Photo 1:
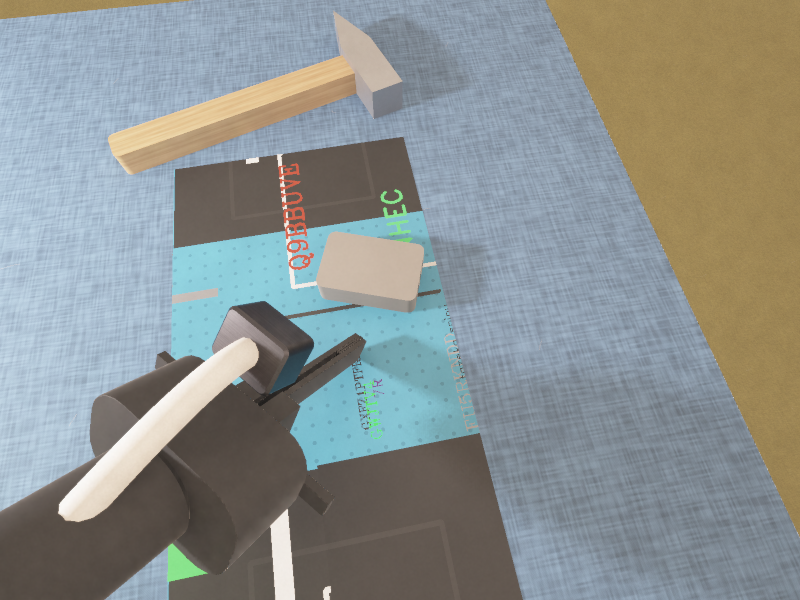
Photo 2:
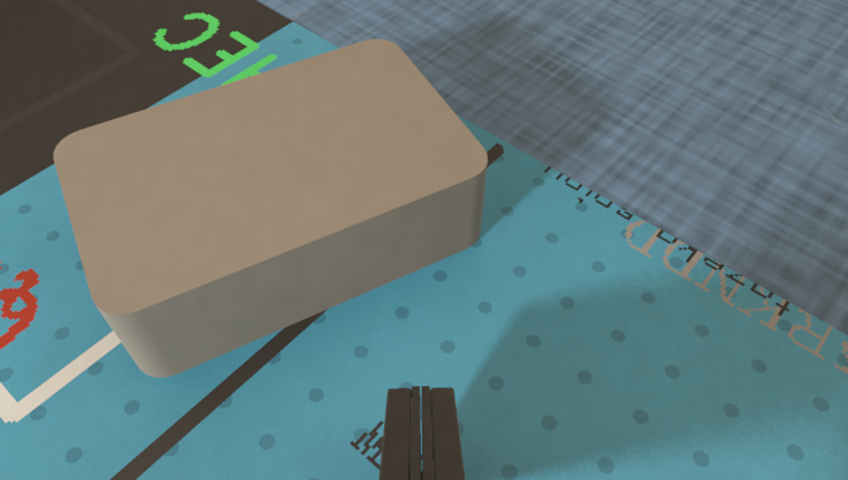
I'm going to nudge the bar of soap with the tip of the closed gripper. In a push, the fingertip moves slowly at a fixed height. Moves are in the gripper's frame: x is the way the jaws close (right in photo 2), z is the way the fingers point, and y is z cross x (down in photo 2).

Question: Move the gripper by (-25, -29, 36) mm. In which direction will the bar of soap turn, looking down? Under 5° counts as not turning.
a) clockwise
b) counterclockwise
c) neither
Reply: c

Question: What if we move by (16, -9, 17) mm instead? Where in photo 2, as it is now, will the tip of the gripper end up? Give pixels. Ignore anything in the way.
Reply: (505, 353)

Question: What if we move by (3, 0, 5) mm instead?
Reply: (440, 426)

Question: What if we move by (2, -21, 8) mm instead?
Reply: (429, 309)

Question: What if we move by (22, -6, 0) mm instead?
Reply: (550, 405)
